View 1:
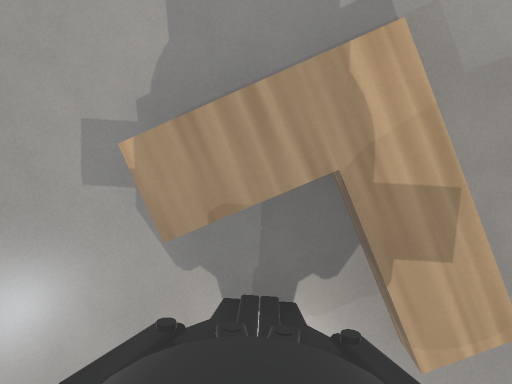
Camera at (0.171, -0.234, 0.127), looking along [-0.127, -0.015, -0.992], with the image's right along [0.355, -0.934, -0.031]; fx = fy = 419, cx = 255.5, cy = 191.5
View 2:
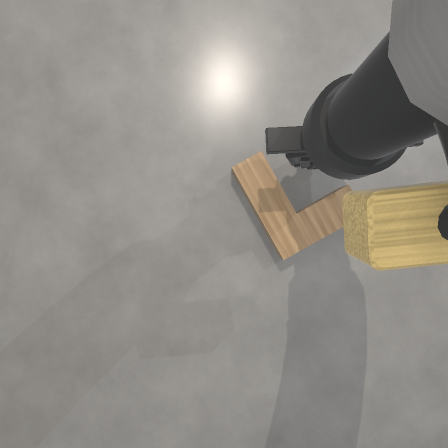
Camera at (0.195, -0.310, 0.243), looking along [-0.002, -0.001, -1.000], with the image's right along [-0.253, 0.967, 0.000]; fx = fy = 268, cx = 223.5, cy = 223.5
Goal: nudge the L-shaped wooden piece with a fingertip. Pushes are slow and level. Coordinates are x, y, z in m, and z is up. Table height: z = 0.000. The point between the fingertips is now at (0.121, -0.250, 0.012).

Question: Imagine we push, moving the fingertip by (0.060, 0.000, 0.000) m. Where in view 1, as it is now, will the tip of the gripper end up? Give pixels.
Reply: (336, 125)

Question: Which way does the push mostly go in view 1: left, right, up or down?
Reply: up

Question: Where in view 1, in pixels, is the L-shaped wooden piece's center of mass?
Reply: (340, 183)

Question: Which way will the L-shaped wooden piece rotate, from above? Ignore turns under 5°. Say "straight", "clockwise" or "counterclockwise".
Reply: clockwise
